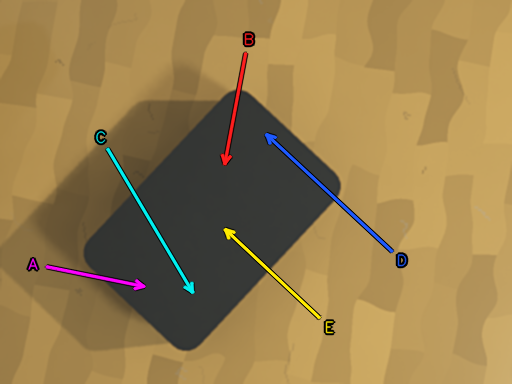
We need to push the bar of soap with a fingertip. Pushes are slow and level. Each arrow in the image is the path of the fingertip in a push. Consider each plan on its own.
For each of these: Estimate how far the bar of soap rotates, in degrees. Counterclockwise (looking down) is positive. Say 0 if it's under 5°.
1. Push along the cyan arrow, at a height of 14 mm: 47
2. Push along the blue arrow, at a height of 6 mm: 49
